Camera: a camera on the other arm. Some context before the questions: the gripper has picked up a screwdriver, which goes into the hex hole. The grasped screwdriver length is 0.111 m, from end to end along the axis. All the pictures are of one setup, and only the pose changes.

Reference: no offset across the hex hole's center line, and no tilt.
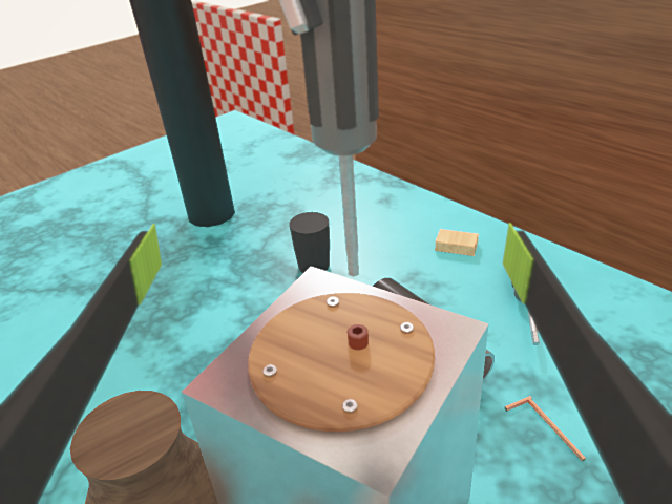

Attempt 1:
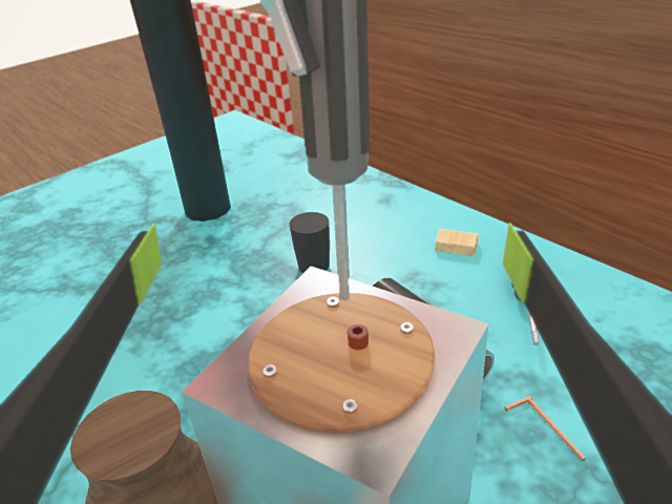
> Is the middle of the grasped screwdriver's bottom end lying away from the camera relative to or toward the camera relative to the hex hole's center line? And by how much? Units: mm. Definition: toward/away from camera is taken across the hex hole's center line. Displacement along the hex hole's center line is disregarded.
Away, 2.9 mm
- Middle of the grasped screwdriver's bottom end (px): (344, 298)
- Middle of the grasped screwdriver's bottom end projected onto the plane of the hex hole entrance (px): (346, 326)
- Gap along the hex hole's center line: 14.2 mm
